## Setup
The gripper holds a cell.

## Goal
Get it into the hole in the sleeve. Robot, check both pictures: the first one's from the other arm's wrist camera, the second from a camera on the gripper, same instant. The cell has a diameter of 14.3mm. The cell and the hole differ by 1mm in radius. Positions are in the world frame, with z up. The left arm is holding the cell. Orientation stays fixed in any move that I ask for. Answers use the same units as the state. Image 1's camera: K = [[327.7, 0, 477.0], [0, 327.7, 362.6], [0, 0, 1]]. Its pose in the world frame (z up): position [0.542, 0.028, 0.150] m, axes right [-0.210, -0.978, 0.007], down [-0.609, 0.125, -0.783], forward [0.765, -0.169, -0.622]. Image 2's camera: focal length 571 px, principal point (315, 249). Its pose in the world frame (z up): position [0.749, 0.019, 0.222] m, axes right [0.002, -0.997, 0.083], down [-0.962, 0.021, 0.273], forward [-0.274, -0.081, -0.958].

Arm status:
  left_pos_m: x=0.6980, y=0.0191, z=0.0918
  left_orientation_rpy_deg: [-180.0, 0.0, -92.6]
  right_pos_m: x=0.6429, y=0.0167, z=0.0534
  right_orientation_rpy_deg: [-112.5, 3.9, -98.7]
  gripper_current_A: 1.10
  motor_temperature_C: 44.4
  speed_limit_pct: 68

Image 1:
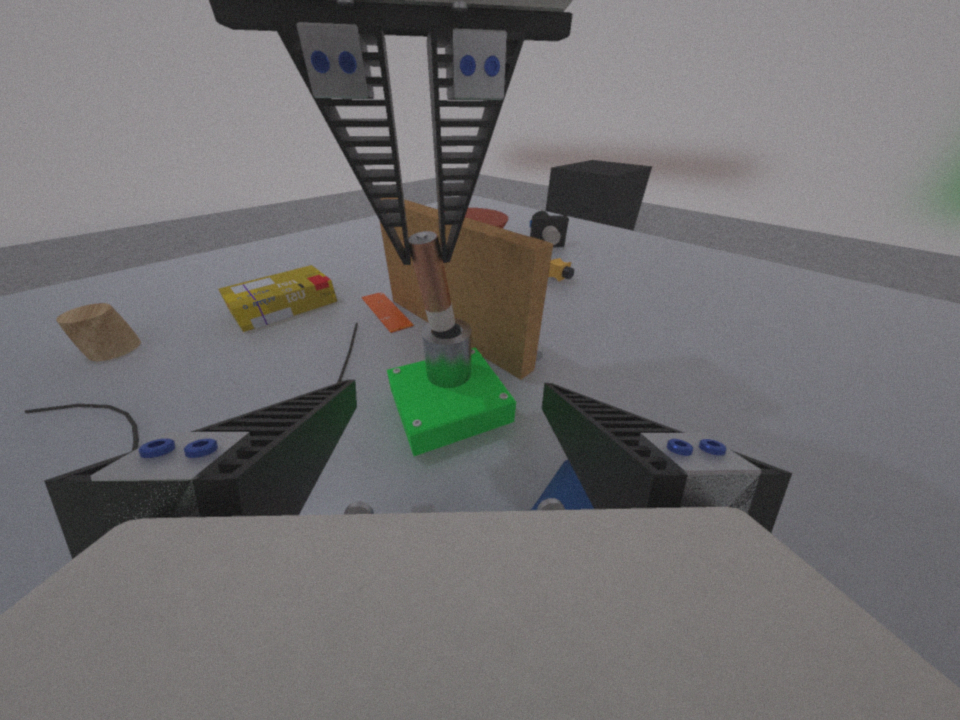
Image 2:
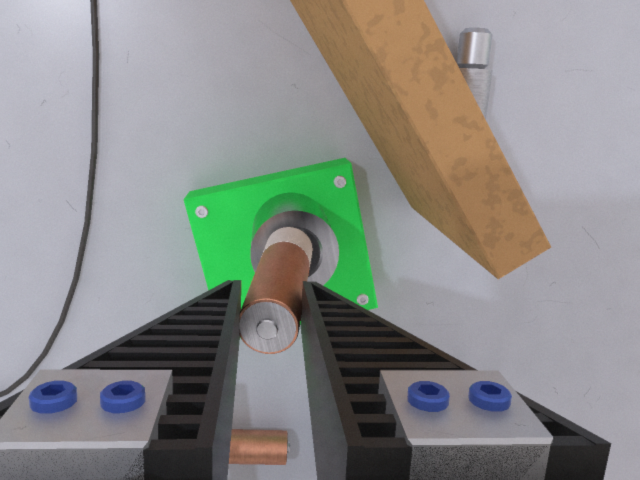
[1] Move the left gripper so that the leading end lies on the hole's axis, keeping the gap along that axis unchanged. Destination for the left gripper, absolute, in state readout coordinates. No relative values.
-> x=0.6954, y=0.0172, z=0.0918
